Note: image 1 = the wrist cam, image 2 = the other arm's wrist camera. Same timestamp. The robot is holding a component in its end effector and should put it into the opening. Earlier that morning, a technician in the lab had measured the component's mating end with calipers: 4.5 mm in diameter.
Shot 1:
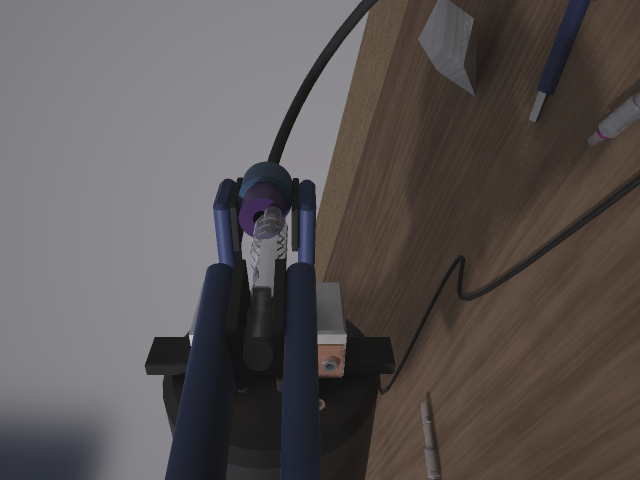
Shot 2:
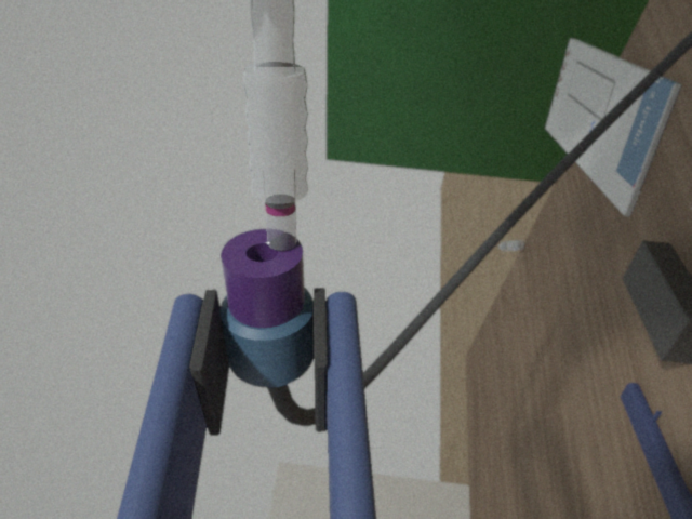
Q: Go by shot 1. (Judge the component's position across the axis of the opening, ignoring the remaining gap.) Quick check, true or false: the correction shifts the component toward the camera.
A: False
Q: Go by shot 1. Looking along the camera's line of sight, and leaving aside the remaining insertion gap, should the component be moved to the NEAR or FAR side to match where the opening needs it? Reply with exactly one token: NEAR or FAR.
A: FAR
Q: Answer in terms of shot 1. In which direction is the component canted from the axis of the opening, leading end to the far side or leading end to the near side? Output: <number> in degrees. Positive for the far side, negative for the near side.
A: 3
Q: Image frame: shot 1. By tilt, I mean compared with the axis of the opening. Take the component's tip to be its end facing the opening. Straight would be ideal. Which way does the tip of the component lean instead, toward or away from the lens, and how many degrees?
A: Away from the lens, 3°
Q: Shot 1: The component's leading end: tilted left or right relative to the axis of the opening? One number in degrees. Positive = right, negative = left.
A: 0
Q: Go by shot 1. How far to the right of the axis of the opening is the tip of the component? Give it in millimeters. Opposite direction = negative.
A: 2.6
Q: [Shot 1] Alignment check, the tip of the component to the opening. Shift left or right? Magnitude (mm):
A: 2.6 mm left
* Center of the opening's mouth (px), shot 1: (262, 219)
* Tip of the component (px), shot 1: (272, 213)
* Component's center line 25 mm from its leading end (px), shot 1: (268, 258)
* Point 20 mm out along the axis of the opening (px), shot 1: (255, 258)
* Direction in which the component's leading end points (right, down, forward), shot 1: [-0.05, -0.45, 0.89]
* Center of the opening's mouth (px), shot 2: (262, 251)
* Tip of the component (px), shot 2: (282, 242)
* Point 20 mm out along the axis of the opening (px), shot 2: (250, 128)
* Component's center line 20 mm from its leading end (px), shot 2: (276, 117)
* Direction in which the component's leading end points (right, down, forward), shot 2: [-0.04, 0.82, 0.57]
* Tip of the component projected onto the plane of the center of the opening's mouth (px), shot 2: (282, 244)
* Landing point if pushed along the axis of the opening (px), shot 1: (273, 213)
